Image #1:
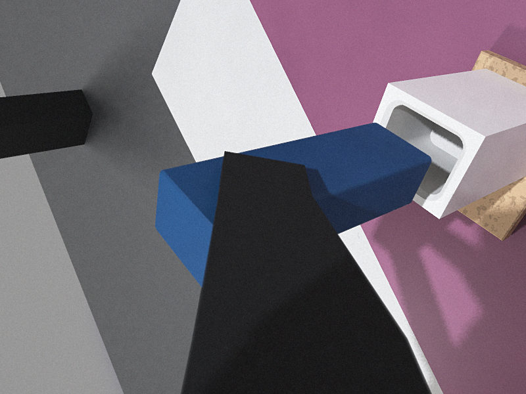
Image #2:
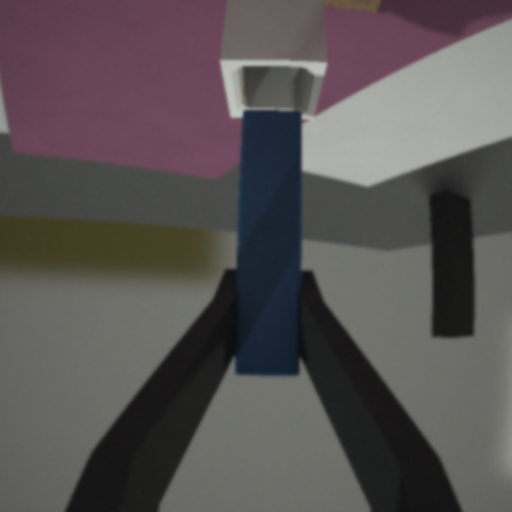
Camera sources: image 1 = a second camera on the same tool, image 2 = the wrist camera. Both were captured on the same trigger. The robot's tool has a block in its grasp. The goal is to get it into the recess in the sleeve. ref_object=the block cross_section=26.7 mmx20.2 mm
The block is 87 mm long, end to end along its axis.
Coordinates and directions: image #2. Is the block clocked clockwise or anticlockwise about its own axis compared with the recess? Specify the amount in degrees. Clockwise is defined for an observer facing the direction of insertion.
0 deg

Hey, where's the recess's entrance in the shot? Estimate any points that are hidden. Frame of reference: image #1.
(413, 150)

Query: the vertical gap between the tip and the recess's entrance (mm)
17.2

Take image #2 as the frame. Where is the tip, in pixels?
(271, 126)

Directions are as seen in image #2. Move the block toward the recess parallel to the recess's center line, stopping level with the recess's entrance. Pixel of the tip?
(272, 88)

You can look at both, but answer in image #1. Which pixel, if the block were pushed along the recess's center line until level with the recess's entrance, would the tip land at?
(418, 153)

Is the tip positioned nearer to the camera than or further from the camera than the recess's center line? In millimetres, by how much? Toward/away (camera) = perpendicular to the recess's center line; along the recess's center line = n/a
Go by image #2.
2.6 mm nearer

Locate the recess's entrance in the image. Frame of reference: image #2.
(272, 92)

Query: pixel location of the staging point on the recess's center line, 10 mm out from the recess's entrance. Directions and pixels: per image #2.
(272, 113)

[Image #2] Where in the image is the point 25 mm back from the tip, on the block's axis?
(270, 189)

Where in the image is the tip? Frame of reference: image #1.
(392, 162)

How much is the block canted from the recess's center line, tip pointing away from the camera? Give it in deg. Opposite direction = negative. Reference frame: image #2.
0

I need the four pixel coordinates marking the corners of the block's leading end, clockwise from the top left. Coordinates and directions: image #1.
(374, 122), (432, 158), (409, 203), (358, 165)
